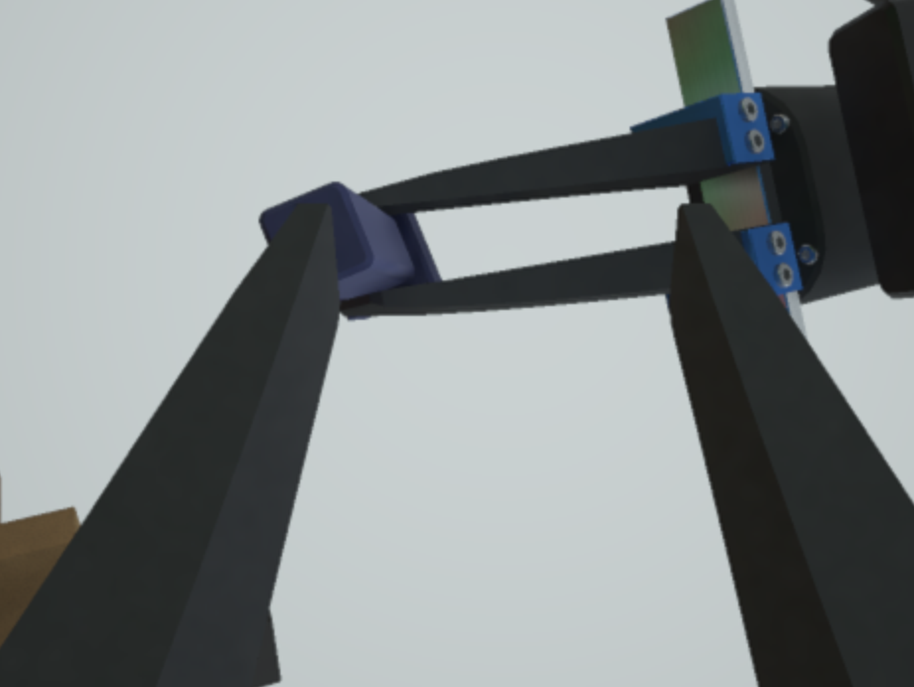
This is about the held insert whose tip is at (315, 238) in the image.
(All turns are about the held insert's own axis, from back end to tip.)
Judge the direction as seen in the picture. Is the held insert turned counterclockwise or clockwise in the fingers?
Counterclockwise
